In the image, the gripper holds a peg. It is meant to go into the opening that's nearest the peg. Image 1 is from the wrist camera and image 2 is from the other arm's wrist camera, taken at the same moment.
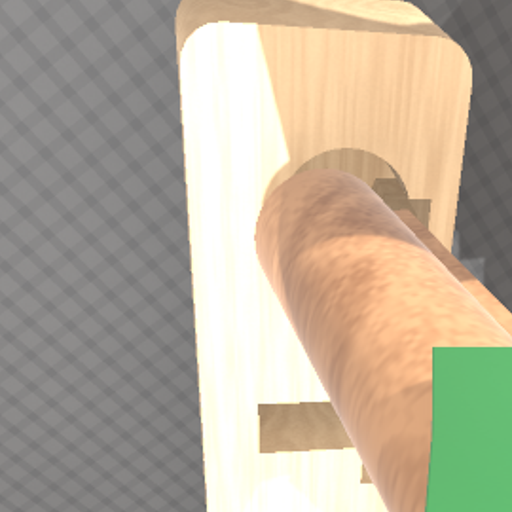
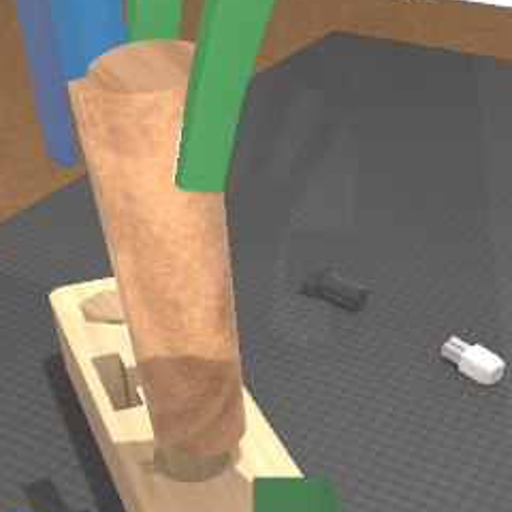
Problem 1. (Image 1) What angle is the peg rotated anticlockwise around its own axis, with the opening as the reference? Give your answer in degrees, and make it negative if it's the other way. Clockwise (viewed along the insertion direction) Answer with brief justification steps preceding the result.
Across its leading end, its midline runs from (243, 249) to (397, 227)
Matched to the opening, that would run from (243, 240) to (397, 235)
So it's rolled about 6° anticlockwise
=> 6
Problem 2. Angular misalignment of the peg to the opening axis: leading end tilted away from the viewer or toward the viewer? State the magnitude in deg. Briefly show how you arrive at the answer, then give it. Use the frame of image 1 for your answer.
If it were straight, the peg would be seen about 24° from end-on
It's seen about 24° from end-on
Its back end leans 24 - 24 = 0°
=> 0°
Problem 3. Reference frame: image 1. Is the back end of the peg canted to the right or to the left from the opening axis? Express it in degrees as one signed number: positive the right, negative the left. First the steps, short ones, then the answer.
Leading end at (322, 238)
50 mm back along its center line: (381, 320)
If it were straight, that would be at (358, 333)
The difference has a component of 26.2 px to the right
At about 4.77 px/mm, that's 26.2 / 4.77 = 5.5 mm
Its back end leans asin(5.5 / 50) = 6° that way, so its leading end points to the left
=> 6
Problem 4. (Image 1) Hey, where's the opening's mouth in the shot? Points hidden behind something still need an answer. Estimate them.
(345, 215)
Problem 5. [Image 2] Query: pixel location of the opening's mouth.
(192, 456)
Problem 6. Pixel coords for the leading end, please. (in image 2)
(206, 427)
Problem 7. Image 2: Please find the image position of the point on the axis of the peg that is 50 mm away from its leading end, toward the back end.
(190, 326)
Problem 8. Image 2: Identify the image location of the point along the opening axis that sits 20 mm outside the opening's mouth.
(189, 418)
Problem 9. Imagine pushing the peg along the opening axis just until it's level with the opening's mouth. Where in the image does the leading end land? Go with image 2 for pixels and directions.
(208, 450)
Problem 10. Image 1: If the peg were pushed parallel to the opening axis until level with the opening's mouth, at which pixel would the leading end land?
(315, 219)
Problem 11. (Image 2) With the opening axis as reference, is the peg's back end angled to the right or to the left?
Left
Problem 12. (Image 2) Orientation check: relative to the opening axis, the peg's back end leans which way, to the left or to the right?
Left
